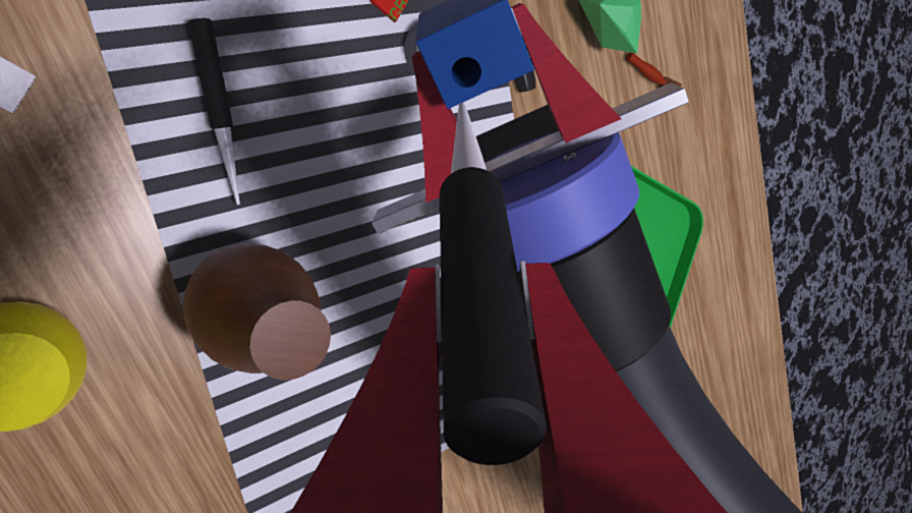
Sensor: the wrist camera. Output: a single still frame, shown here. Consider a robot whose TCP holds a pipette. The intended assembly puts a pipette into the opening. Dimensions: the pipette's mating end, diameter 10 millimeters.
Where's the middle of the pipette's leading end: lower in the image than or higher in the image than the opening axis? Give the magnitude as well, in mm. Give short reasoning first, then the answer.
Tip at x=462, y=105, opening at x=466, y=72
Gap along the axis ≈ 40.7 mm
Pushed straight in, it lands at x=457, y=70
Its miss has a component of 2.2 px toward the top of the picture
Scale that way ≈ 2.91 px/mm
Offset = 2.2 / 2.91 = 0.8 mm
Answer: 0.8 mm higher
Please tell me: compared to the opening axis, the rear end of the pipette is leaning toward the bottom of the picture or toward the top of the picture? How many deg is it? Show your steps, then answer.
Tip at x=462, y=105
50 mm back along its center line: x=470, y=192
If it were straight, that would be at x=470, y=174
The difference has a component of 18.1 px toward the bottom of the picture
At about 4.12 px/mm, that's 18.1 / 4.12 = 4.4 mm
Its rear end leans asin(4.4 / 50) = 5° that way, so its tip points toward the top of the picture
Answer: 5 deg down
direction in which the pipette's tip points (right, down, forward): [-0.03, -0.59, 0.81]
